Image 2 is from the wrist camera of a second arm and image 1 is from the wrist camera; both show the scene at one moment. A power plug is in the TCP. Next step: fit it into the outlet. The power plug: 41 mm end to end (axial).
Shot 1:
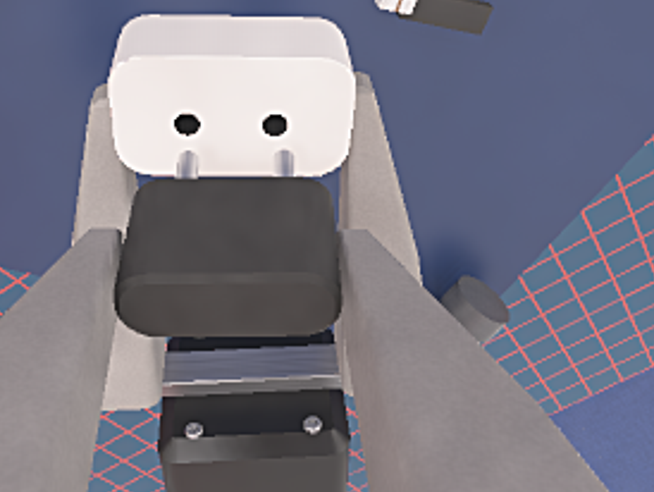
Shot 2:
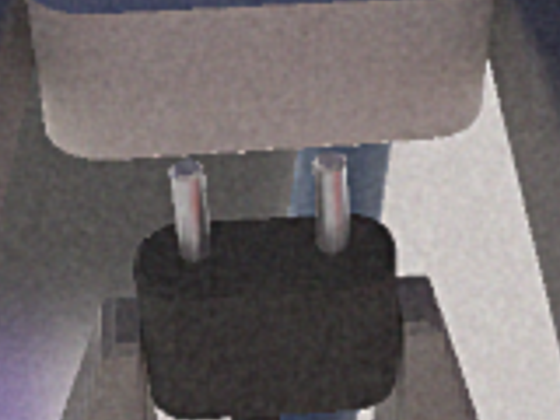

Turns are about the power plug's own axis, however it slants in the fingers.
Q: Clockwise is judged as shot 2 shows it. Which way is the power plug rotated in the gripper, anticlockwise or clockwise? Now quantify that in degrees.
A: 3° clockwise
